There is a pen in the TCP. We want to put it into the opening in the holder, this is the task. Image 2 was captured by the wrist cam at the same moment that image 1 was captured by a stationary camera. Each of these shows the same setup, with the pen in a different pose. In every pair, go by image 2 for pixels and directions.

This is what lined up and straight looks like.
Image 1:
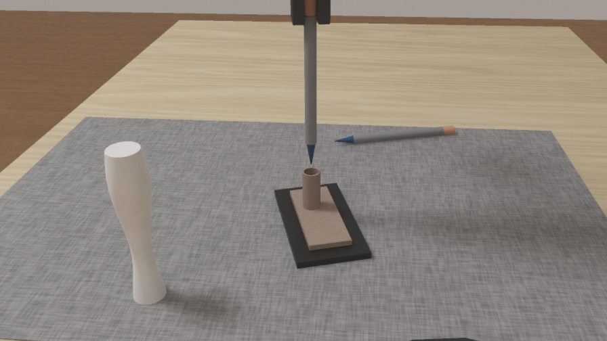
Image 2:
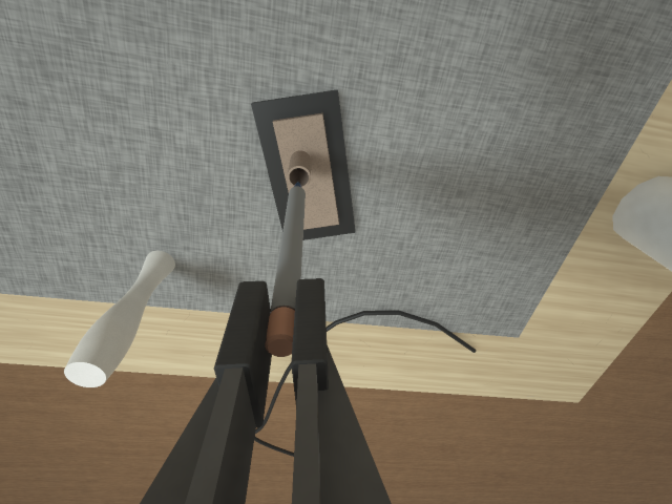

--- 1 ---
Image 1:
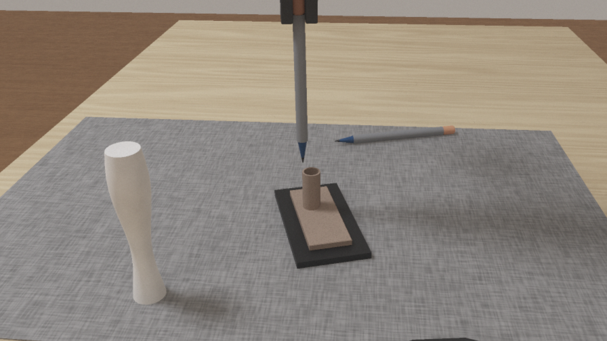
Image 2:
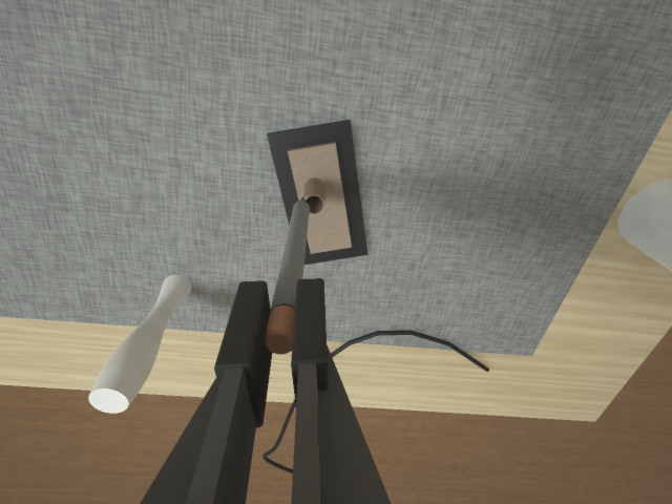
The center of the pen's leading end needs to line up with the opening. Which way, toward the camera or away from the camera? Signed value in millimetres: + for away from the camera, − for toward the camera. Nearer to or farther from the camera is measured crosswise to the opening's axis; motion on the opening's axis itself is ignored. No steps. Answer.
6.7

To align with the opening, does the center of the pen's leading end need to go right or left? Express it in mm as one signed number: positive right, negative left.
7.7

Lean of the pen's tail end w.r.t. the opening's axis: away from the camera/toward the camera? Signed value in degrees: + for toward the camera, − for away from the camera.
2.8
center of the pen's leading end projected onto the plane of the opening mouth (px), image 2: (303, 194)
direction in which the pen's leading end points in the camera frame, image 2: [-0.05, -0.44, 0.89]

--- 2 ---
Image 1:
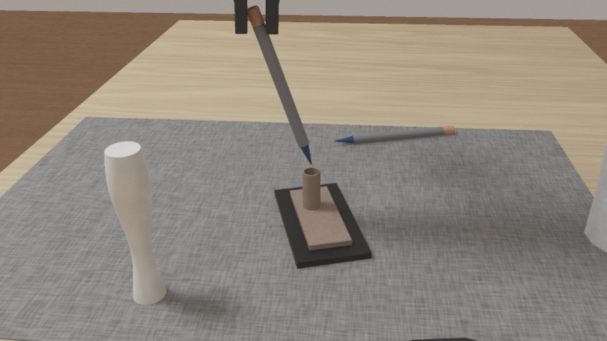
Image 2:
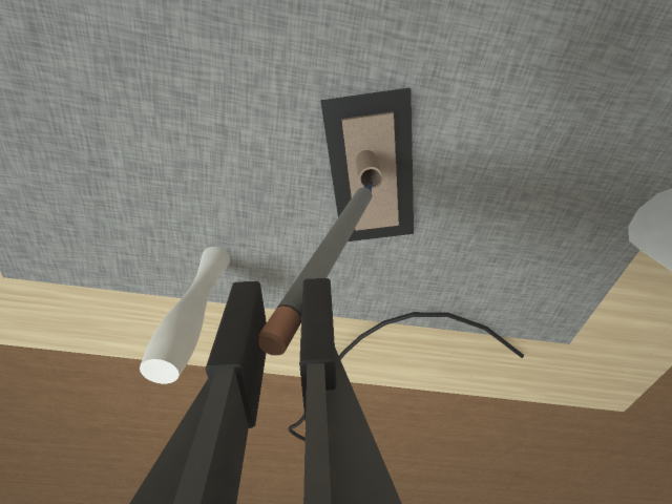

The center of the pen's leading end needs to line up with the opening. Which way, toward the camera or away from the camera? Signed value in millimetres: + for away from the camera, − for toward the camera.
0.0

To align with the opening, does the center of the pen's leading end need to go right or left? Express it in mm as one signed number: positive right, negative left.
-0.2

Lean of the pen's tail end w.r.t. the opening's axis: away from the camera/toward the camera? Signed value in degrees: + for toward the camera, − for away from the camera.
5.4
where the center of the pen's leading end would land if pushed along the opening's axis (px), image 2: (370, 178)
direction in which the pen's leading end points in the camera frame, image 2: [0.29, -0.51, 0.81]

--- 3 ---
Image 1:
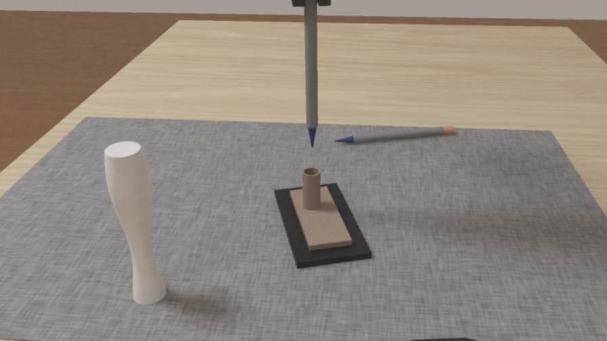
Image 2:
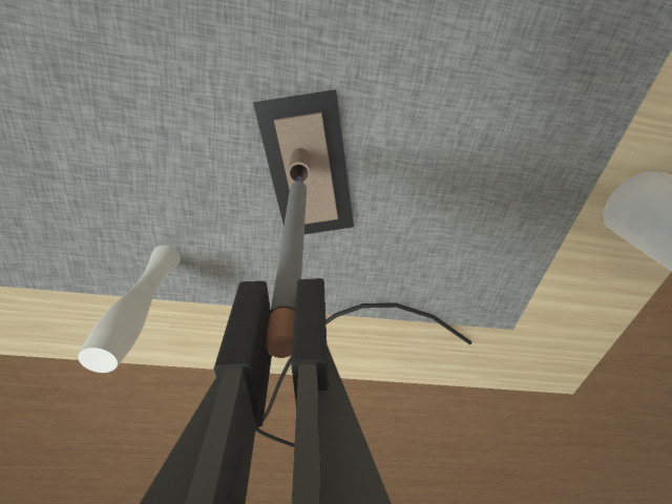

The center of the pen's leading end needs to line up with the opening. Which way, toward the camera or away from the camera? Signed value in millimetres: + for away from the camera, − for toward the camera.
6.0

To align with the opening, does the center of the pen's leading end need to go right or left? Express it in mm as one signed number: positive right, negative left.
-0.7

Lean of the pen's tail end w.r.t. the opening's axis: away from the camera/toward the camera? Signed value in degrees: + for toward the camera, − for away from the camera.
-1.9
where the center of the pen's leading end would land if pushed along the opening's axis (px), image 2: (301, 165)
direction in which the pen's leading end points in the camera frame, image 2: [-0.06, -0.55, 0.83]

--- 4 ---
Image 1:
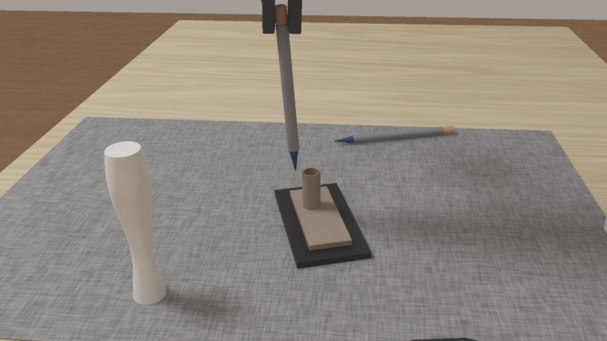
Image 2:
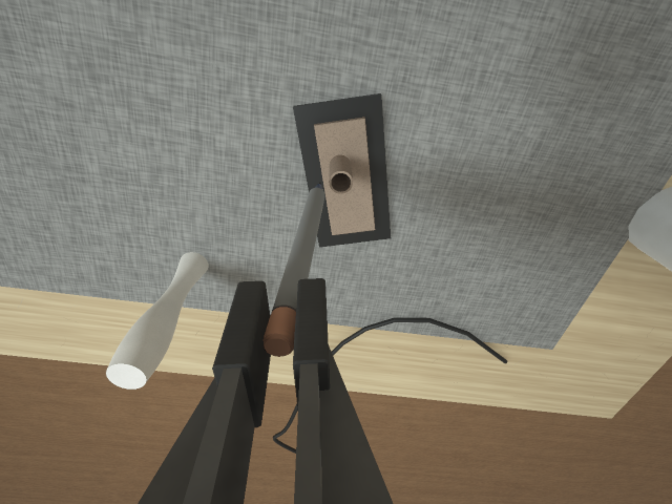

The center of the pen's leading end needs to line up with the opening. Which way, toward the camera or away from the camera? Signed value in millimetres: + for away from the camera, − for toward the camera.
0.0

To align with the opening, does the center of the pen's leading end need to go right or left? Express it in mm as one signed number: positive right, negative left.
13.8

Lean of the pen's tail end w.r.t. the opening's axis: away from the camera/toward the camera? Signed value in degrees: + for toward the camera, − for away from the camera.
0.2
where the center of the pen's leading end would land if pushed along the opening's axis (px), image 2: (320, 182)
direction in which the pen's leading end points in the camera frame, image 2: [0.04, -0.52, 0.86]

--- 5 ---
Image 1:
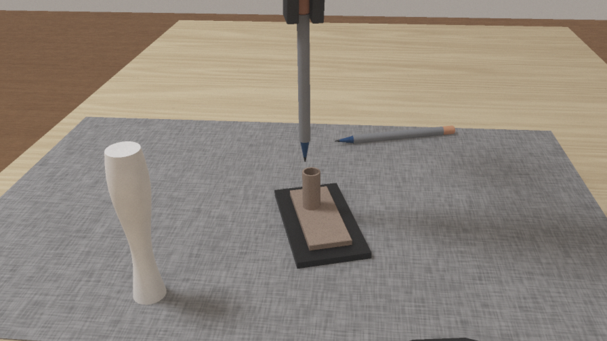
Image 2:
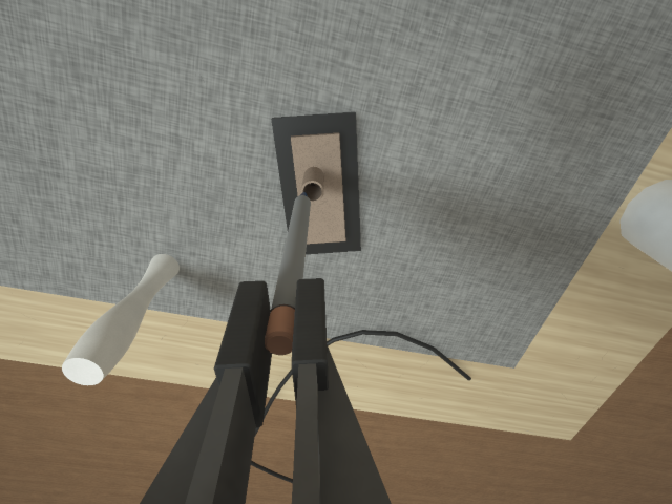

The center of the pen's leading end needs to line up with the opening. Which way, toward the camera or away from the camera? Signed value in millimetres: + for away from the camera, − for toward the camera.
2.3

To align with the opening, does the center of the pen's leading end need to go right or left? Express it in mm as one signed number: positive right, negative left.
5.4

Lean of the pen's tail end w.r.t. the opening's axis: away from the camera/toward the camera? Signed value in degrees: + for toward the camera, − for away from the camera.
0.0
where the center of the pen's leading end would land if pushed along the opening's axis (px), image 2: (305, 187)
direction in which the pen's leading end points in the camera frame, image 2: [-0.04, -0.47, 0.88]
